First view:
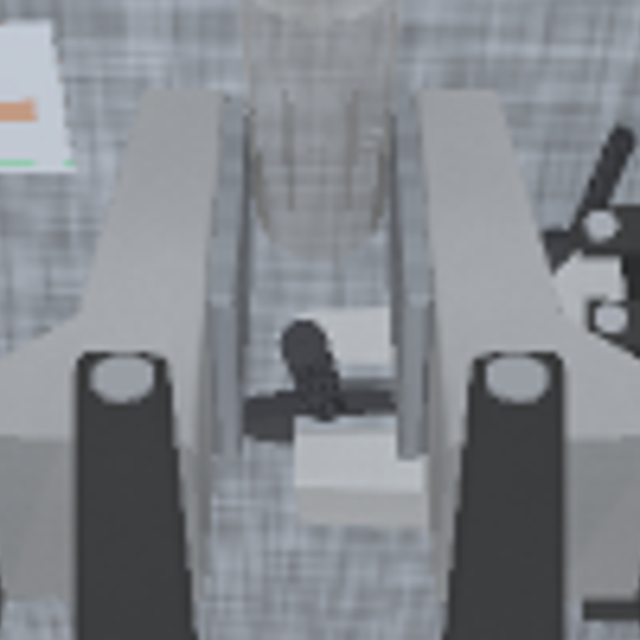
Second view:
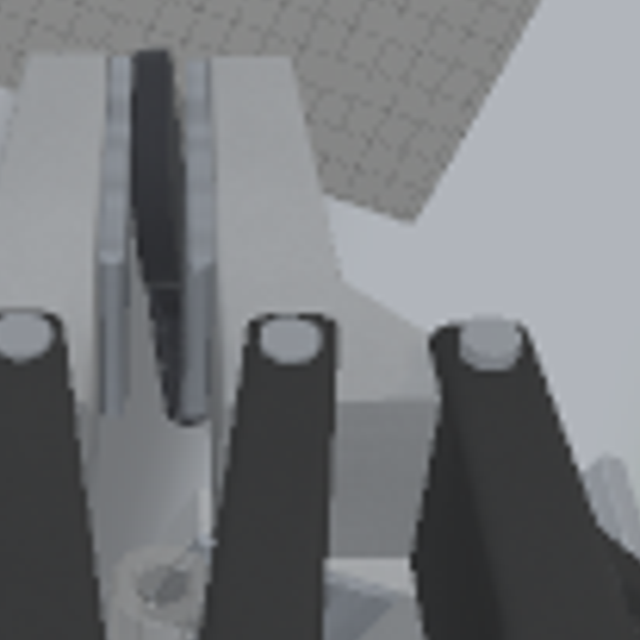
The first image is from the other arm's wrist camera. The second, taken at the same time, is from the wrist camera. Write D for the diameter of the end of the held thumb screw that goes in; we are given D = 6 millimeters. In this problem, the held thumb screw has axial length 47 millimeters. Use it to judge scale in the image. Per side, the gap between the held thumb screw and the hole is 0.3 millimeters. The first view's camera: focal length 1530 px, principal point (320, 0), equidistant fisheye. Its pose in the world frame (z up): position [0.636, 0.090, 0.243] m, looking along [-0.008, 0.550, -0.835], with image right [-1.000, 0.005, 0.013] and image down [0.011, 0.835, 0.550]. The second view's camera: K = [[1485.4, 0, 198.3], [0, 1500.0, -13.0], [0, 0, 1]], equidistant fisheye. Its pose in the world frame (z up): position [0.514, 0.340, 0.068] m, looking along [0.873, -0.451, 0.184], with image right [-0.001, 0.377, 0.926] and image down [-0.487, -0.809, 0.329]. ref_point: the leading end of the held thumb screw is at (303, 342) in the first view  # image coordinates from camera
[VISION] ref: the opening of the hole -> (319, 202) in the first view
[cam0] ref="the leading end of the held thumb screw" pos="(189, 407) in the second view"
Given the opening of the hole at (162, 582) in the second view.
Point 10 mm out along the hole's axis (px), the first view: (319, 245)
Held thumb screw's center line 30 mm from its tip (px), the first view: (325, 404)
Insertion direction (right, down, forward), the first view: [0.00, -0.59, -0.81]
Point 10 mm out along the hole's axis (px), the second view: (163, 533)
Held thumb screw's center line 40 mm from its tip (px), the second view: (155, 147)
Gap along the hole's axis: 30.3 mm
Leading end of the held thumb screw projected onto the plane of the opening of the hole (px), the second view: (184, 570)
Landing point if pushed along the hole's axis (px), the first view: (300, 226)
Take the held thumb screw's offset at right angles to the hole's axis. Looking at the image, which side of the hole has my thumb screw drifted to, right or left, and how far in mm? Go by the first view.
Left, 2.0 mm
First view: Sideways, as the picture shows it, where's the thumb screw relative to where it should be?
Too far left
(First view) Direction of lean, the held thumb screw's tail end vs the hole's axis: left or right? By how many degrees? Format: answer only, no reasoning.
Right, 5 deg
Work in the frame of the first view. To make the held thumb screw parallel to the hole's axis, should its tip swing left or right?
Right
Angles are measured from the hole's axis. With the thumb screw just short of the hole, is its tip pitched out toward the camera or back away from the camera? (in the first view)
Out toward the camera
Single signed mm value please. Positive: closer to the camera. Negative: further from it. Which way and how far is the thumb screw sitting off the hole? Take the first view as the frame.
2.8
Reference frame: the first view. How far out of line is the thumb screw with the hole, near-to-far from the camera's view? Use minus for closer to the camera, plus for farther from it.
-2.8 mm
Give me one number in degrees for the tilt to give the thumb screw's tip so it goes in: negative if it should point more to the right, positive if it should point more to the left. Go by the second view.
+6°
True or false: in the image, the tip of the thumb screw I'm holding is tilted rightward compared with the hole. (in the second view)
True
